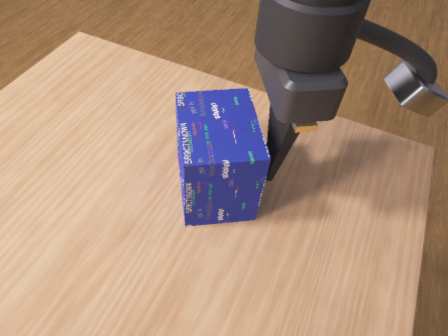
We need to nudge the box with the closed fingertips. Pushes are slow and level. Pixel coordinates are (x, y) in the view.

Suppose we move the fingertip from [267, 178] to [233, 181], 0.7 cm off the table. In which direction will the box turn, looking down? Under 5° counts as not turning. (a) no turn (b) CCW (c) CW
a
